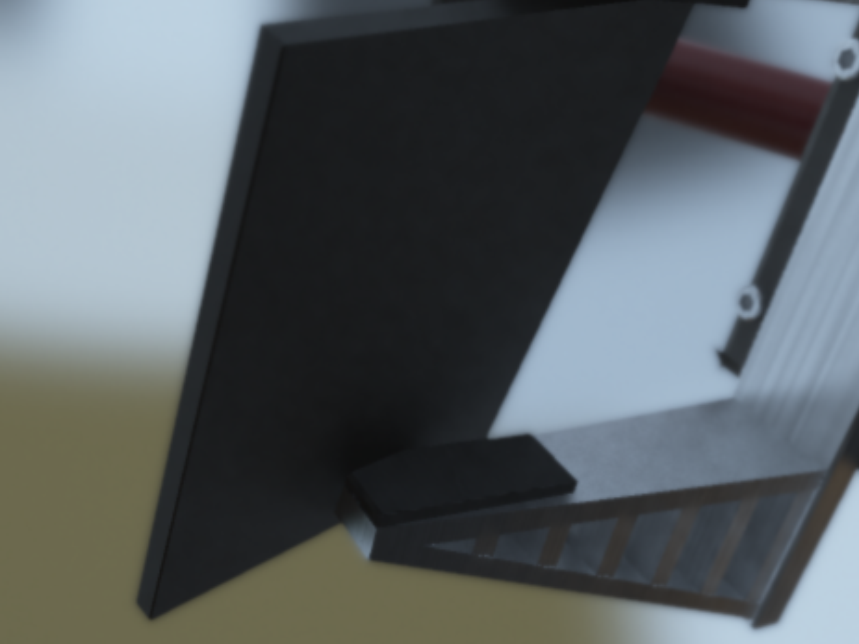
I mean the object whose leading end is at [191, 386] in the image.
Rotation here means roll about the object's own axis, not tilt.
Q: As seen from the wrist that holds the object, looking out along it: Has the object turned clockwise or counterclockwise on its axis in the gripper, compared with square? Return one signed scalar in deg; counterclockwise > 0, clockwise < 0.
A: 10

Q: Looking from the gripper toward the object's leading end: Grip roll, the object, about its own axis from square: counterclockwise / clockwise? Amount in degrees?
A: counterclockwise, 10°
